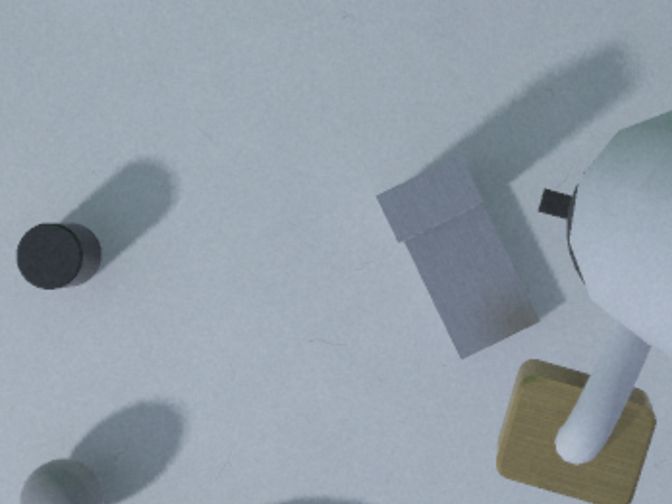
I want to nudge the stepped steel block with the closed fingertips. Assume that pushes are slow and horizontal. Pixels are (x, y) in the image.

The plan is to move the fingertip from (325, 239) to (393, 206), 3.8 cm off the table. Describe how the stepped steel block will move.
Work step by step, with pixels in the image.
In the image, it goes mostly right.
The center of mass is at (445, 227).
The push's line passes above the center of mass.
Pushing right, above the center of mass, turns it clockwise.
Answer: It slides, and turns clockwise by about 15° (seen from above).
